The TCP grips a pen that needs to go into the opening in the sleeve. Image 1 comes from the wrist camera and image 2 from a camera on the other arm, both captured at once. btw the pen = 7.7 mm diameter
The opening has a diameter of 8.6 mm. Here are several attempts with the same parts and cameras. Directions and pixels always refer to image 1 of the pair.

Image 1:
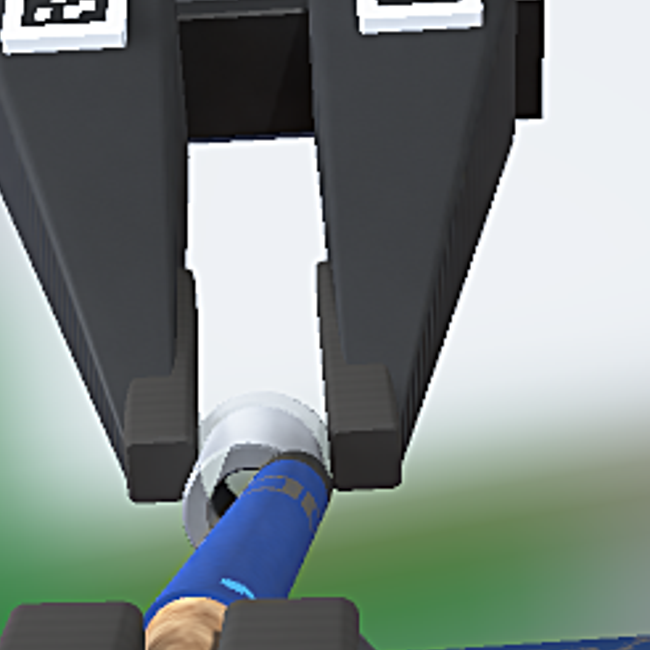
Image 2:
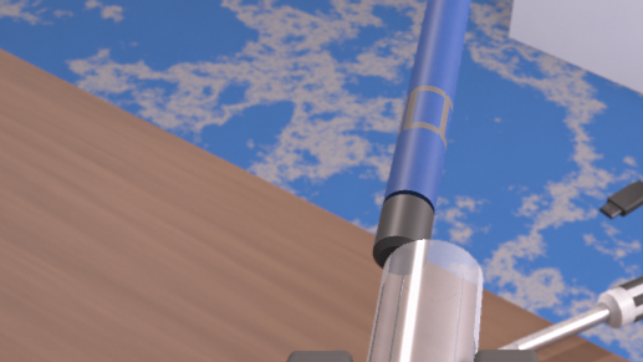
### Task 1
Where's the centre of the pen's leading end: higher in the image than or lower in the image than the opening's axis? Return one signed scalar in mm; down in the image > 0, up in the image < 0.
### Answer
-2.7
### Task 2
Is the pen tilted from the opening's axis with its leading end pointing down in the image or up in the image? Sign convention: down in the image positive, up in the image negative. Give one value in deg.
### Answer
4
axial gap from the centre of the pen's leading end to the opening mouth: 0.4 mm

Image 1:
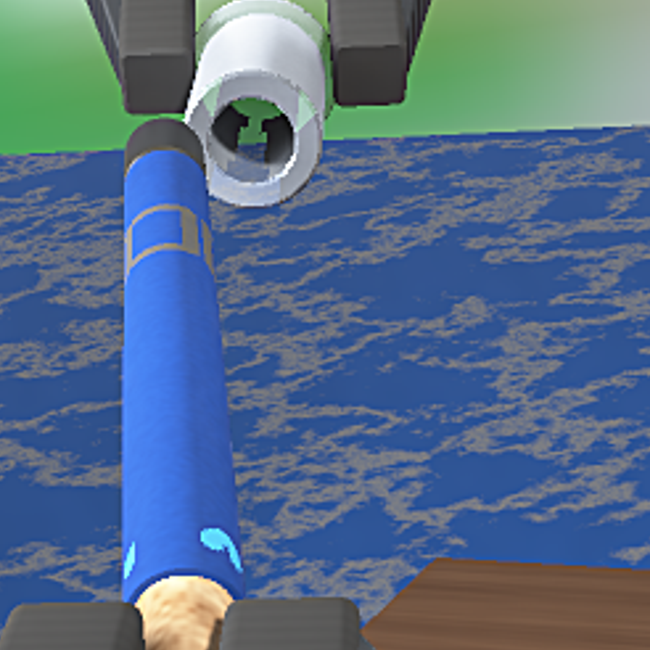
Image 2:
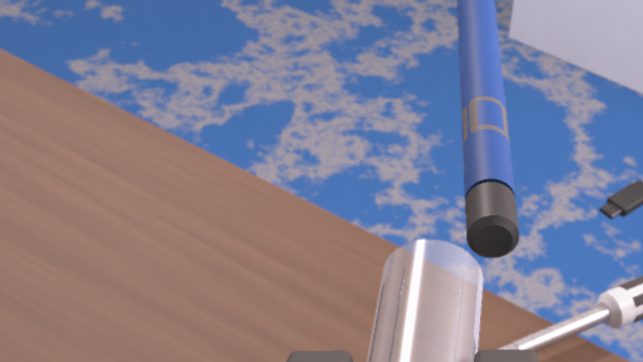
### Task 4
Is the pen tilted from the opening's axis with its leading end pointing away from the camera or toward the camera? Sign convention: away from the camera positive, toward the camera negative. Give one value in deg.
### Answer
-2
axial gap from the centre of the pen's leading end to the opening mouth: 6.9 mm

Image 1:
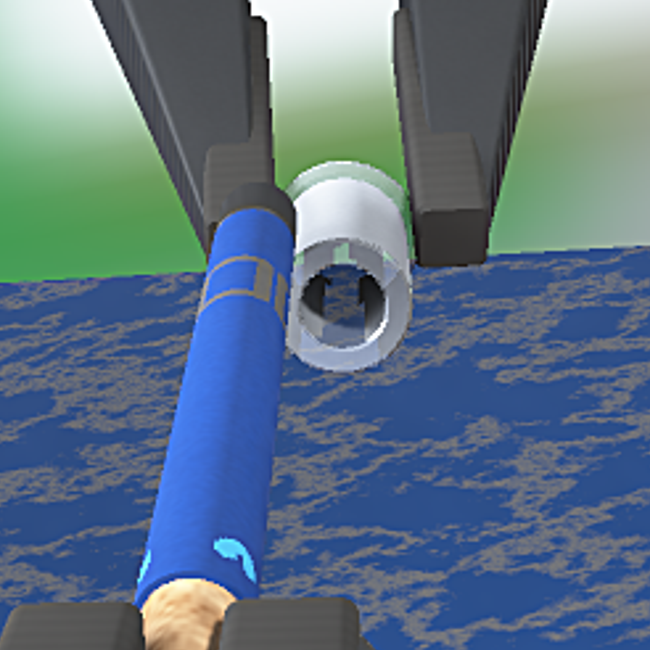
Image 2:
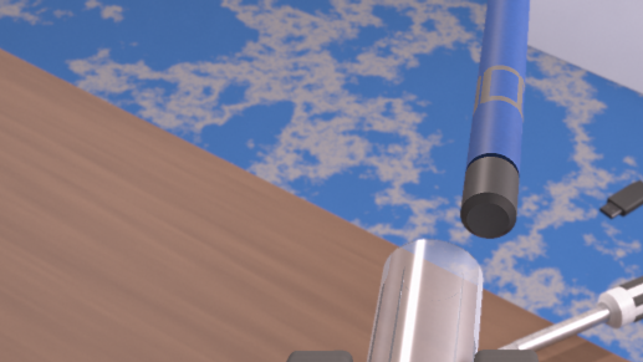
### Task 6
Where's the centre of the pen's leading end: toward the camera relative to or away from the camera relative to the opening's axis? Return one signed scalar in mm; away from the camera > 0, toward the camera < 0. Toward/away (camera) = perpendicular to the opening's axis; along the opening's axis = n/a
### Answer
-8.6
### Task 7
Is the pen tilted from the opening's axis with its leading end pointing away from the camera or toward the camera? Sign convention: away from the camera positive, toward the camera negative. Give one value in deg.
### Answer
-2
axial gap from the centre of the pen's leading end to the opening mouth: 0.7 mm
